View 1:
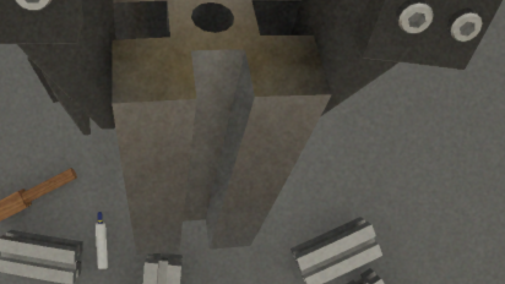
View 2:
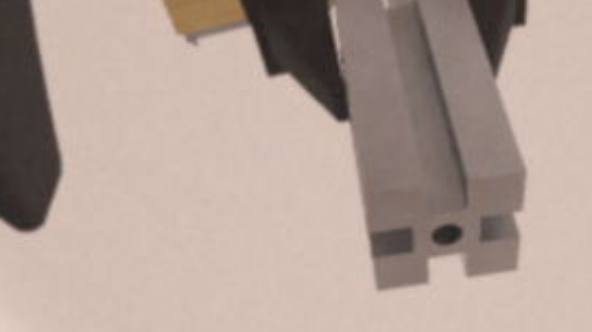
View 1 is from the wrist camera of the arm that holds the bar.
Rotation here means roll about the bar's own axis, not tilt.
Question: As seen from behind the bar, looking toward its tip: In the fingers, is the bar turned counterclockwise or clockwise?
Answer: counterclockwise
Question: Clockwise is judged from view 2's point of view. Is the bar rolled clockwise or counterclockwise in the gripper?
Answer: clockwise
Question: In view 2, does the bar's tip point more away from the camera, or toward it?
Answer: toward
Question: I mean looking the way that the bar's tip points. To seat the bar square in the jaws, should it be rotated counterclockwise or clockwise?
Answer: clockwise
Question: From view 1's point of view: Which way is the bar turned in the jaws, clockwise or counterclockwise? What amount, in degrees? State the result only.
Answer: counterclockwise, 5°
